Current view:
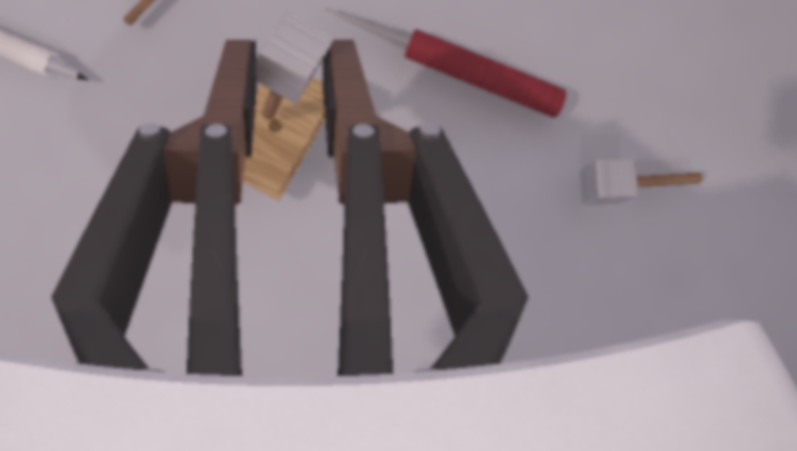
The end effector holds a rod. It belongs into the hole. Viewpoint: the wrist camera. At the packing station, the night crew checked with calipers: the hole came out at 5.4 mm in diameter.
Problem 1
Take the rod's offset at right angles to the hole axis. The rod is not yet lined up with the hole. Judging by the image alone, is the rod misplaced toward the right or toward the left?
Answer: Toward the left

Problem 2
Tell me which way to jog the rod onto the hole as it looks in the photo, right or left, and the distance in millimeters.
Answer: Right, 2.2 millimeters

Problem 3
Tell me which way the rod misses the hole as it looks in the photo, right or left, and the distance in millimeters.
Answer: Left, 2.2 millimeters

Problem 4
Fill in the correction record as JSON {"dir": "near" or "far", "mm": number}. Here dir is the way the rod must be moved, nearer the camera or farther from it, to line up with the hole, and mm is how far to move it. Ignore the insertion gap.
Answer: {"dir": "near", "mm": 2.8}

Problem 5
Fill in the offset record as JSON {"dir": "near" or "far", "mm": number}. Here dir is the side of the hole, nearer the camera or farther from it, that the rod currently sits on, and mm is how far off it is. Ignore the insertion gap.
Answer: {"dir": "far", "mm": 2.8}

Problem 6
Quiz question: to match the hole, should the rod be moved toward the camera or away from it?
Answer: Toward it

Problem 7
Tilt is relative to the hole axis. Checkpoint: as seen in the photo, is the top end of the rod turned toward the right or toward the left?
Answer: right

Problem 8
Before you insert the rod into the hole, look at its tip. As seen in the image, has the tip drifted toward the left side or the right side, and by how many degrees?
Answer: The left side, 10 degrees
